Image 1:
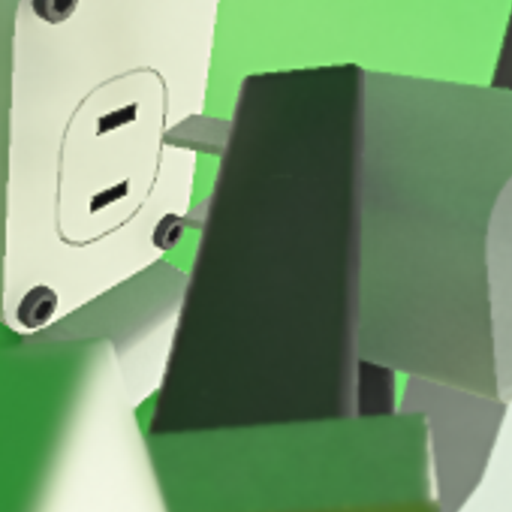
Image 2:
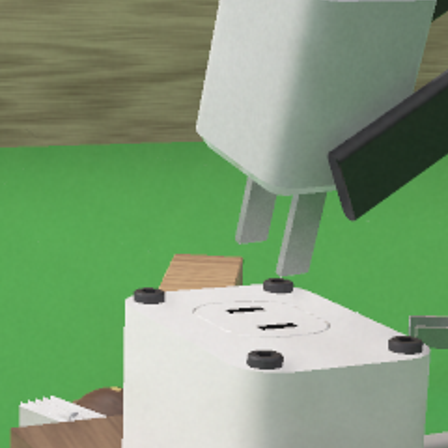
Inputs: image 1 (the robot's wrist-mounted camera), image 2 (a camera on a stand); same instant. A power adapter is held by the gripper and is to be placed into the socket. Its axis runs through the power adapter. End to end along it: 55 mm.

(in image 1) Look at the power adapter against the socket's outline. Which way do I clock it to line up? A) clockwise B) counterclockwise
A
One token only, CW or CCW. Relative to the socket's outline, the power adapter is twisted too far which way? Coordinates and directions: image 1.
CCW
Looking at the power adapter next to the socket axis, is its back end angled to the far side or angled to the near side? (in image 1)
near side
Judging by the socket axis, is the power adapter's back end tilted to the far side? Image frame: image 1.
no
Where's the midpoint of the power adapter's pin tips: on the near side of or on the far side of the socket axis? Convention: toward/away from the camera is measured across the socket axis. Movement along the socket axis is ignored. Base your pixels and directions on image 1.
near side
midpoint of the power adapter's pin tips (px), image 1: (185, 169)
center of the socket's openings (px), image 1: (113, 158)
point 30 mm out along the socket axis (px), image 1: (285, 251)
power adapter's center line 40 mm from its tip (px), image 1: (446, 227)
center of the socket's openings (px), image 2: (261, 318)
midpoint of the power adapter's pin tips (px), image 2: (270, 257)
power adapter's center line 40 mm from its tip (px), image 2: (317, 45)
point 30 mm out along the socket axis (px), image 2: (268, 155)
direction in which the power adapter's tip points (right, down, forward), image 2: [-0.21, 0.84, 0.50]
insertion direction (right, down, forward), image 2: [-0.05, 0.95, 0.30]
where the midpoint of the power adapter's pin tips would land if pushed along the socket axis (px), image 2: (267, 323)
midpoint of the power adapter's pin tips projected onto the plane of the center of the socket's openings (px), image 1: (118, 134)
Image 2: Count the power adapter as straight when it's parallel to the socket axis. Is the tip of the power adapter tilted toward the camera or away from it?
away
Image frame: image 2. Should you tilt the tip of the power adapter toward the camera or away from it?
toward
